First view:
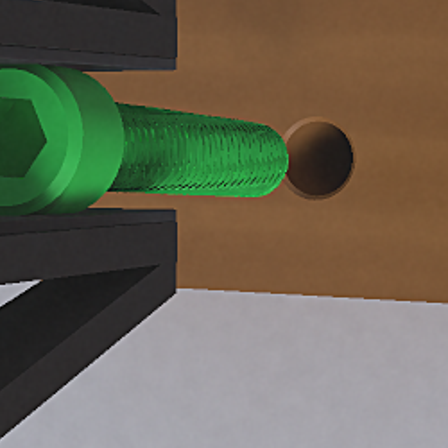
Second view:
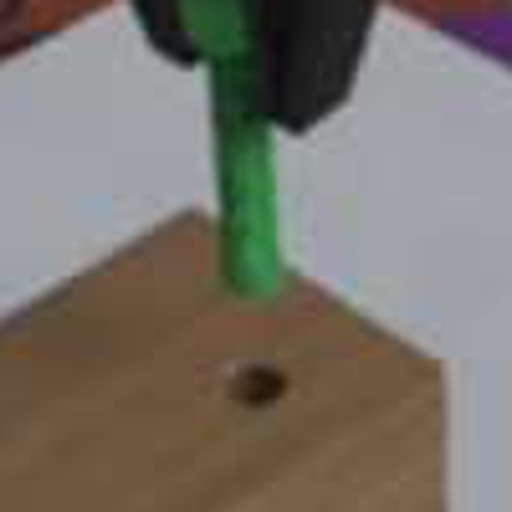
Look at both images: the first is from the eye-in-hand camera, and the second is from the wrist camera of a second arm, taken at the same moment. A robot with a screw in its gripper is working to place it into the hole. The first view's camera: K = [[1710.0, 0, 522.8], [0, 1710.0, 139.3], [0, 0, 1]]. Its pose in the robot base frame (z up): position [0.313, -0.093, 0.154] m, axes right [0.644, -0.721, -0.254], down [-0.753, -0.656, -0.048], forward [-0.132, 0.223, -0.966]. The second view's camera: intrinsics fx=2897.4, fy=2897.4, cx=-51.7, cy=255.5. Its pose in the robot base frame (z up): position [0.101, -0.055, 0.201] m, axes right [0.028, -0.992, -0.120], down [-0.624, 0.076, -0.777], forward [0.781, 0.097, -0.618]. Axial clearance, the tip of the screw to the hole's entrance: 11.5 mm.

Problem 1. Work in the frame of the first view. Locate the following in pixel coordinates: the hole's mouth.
(316, 158)
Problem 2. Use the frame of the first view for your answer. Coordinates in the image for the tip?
(255, 159)
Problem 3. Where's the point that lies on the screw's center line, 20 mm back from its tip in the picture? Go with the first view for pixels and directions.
(106, 146)
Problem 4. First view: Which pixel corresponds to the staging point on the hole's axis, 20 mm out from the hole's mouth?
(194, 145)
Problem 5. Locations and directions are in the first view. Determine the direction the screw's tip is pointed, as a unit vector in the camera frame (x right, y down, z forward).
[0.25, 0.05, 0.97]
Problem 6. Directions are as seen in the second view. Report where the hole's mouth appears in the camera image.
(253, 383)
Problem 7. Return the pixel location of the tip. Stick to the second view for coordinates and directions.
(252, 279)
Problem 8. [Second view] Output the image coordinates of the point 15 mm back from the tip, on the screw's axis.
(242, 133)
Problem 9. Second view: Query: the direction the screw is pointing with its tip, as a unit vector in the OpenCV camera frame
[0.12, 0.78, 0.62]
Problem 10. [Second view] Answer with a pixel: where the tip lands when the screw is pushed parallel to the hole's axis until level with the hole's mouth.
(260, 384)
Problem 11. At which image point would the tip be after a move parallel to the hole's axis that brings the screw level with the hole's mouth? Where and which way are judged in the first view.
(319, 165)
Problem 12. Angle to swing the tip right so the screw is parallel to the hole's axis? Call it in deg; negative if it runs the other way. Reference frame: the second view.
0
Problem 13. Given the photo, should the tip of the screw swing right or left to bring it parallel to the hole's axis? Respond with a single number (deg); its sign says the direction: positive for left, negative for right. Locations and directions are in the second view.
0
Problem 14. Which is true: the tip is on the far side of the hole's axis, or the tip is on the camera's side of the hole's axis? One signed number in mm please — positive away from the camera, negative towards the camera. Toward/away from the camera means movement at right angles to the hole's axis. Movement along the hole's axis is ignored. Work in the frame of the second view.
-0.2
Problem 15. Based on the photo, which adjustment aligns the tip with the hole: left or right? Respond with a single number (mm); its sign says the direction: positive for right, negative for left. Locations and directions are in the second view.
-0.6
